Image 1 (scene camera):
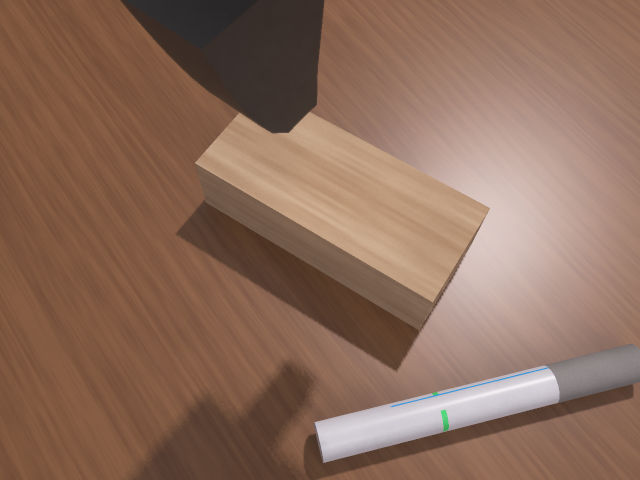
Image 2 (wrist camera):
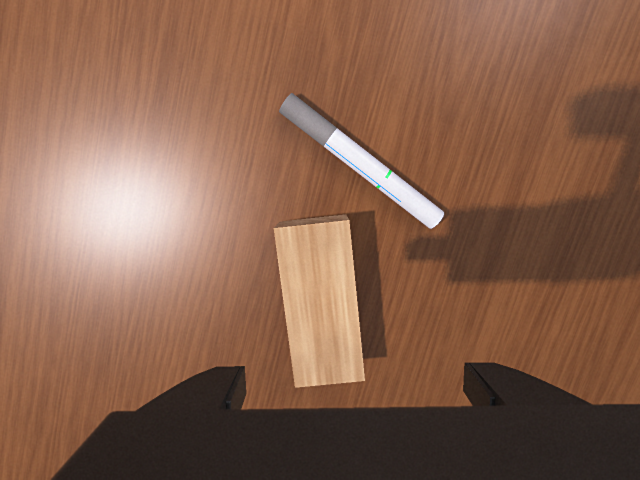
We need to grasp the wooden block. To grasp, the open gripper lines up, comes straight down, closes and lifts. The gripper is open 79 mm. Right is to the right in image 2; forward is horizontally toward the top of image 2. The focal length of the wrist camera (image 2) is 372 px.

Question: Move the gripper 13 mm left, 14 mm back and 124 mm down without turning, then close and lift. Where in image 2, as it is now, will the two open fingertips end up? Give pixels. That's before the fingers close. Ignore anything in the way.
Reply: (263, 300) and (376, 298)

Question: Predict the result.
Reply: The fingers miss it, and close on air.

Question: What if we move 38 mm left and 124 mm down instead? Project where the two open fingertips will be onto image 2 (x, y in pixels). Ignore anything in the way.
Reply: (226, 281) and (341, 279)

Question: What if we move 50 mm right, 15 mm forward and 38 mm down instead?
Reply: (370, 303) and (544, 300)

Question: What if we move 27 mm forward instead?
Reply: (243, 310) and (468, 306)

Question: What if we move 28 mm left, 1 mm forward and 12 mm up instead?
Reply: (154, 396) and (391, 393)

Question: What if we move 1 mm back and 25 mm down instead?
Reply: (257, 349) and (441, 346)

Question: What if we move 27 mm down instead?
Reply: (258, 345) and (440, 342)

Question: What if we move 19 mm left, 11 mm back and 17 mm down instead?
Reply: (209, 381) and (400, 378)
